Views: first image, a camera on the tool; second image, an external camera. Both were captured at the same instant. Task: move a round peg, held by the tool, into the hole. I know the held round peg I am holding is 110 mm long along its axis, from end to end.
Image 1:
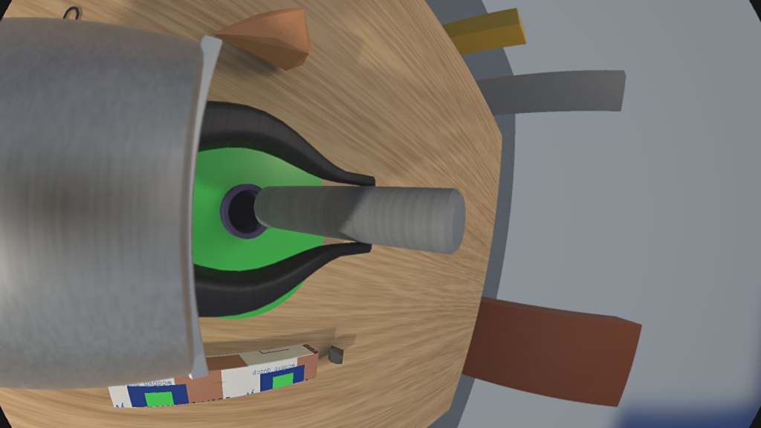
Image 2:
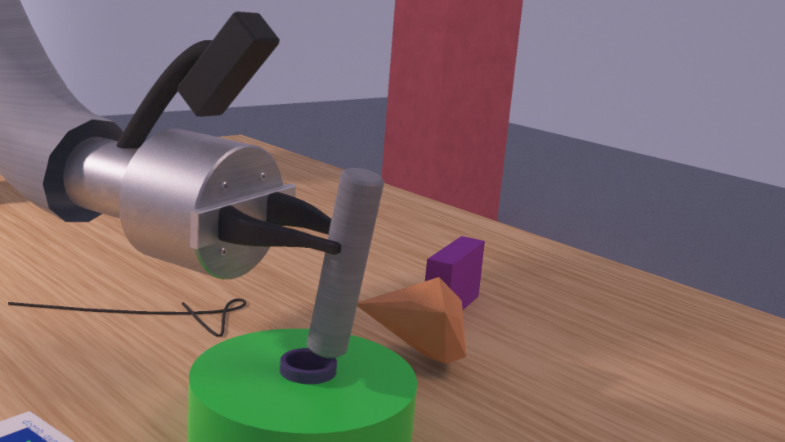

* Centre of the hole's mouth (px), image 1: (248, 211)
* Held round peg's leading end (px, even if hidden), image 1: (268, 206)
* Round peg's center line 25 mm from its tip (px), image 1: (295, 208)
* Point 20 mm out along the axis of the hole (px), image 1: (262, 213)
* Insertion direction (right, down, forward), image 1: [-0.77, -0.06, 0.63]
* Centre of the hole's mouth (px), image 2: (308, 359)
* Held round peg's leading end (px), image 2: (326, 348)
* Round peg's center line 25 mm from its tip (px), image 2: (334, 311)
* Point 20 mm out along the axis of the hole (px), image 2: (310, 328)
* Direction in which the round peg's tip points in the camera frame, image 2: [-0.21, 0.91, 0.36]
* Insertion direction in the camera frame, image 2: [-0.08, 0.96, 0.28]
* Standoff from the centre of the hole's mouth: 8.6 mm
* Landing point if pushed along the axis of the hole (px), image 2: (325, 362)
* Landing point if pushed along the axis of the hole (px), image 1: (262, 205)
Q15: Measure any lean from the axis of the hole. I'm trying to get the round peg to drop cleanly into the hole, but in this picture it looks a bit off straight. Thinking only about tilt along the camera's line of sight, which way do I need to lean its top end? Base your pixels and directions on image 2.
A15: Away from the camera
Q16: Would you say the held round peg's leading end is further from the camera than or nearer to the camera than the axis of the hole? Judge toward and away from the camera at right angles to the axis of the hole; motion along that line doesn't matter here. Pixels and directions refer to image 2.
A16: Nearer
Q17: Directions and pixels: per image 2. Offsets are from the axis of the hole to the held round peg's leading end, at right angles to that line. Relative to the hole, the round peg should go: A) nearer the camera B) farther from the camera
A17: B
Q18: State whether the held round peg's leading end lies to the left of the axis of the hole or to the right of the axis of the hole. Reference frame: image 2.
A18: Right
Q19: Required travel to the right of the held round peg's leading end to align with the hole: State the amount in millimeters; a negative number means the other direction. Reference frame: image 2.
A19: -10.0
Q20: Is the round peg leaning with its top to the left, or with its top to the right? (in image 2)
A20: Top to the right
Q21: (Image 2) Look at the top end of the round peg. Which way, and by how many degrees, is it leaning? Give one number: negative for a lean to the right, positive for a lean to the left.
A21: -7°
